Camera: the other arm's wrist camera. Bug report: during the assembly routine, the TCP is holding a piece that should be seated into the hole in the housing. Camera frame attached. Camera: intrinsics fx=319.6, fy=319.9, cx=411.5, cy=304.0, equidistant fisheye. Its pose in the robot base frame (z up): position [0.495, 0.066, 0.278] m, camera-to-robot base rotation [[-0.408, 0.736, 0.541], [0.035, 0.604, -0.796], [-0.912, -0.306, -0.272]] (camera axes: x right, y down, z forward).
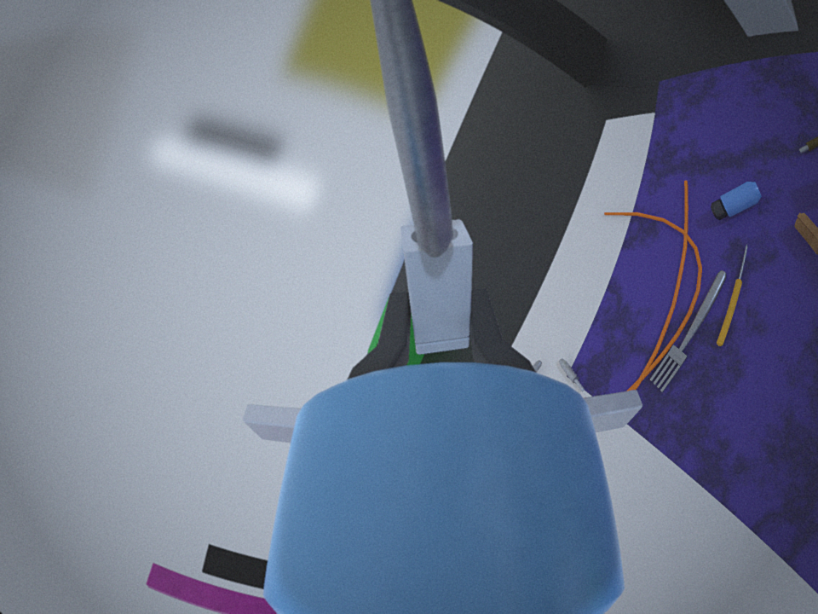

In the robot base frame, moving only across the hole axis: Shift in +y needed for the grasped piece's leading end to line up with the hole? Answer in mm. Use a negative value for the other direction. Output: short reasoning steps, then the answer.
Move right ≈ -0.6 mm, along [-0.49, 0.07, -0.87]
Move away from the camera ≈ 10.3 mm, along [-0.10, -0.99, -0.03]
y: -0.6 × 0.07 + 10.3 × -0.99 = -10.2 mm
=> -10.2

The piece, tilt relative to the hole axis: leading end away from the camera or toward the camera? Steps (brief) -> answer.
If it were straight, the piece would be seen about 58° from end-on
It's seen about 46° from end-on
Its back end leans 58 - 46 = 12° toward the camera, so its leading end points away from the camera
=> away

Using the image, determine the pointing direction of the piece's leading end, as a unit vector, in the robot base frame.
[0.79, -0.28, -0.55]

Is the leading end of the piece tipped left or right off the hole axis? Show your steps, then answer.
Leading end at (437,249)
50 mm back along its center line: (401,47)
If it were straight, that would be at (422,44)
The difference has a component of 19.3 px left
At about 5.46 px/mm, that's 19.3 / 5.46 = 3.5 mm
Its back end leans asin(3.5 / 50) = 4° that way, so its leading end points right
=> right

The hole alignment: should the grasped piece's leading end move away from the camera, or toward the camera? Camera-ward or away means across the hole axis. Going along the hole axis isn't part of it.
away

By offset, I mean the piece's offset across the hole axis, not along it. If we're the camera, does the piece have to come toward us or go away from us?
away from us

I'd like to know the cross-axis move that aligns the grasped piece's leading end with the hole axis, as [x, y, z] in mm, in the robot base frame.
[-0.7, -10.3, 0.2]

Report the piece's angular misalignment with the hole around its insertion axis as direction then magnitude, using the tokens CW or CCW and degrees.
CCW 36
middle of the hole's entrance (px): (434,234)
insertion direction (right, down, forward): [0.09, 0.75, 0.66]
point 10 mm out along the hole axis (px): (432,202)
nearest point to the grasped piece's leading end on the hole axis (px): (434,231)
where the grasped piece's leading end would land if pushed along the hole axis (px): (437,253)
